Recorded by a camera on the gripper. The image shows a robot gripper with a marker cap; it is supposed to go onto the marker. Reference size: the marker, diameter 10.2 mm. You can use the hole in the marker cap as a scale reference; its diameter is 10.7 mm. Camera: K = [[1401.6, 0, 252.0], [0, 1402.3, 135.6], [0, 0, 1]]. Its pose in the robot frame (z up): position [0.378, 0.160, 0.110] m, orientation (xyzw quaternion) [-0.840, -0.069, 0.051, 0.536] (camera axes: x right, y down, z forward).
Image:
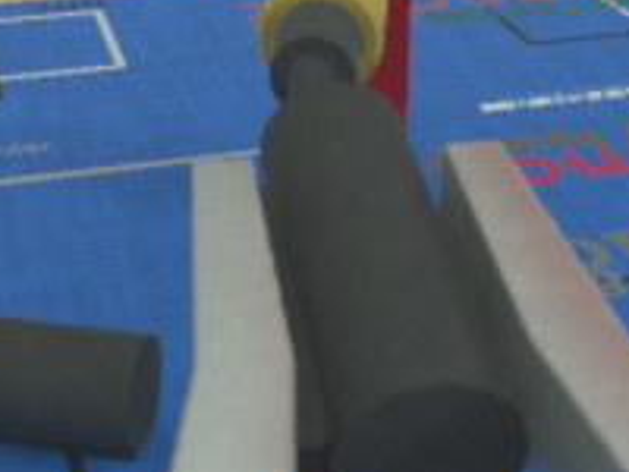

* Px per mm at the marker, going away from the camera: 9.1
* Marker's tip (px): (305, 102)
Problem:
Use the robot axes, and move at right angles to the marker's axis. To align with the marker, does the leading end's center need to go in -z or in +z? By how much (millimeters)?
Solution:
+z, 1 mm
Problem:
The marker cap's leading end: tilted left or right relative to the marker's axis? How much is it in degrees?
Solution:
Left, 14°
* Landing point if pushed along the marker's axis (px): (336, 116)
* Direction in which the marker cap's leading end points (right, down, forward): [-0.12, -0.52, 0.85]
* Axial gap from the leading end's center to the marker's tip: 7 mm
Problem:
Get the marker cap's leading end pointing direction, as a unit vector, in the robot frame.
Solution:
[-0.28, 0.95, 0.11]
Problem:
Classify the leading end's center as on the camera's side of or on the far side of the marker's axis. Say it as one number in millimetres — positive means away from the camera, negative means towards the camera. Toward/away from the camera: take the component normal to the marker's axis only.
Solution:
1
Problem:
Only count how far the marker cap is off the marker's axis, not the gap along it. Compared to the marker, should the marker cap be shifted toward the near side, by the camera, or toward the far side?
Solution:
Toward the near side, 1 mm.
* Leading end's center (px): (331, 145)
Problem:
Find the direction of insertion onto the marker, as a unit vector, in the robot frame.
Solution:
[-0.05, 1.00, 0.00]
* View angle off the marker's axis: 24°
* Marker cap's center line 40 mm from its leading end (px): (422, 434)
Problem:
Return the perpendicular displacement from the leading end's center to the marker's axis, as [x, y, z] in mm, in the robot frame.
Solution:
[-3.1, -0.2, 1.4]
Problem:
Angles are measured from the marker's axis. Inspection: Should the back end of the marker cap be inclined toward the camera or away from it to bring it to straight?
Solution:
The back end should be inclined 4° toward the camera.
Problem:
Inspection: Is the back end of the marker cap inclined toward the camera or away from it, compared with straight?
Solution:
The back end is inclined 4° away from the camera.
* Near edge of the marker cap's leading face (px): (345, 80)
